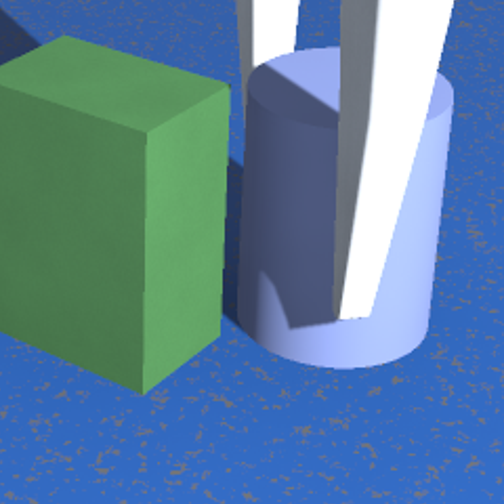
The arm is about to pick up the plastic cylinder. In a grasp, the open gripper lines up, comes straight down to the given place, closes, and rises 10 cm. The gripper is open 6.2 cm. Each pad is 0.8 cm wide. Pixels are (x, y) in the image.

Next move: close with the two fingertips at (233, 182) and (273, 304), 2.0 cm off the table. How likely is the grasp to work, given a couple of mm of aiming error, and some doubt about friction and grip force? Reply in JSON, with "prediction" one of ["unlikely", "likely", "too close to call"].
{"prediction": "unlikely"}
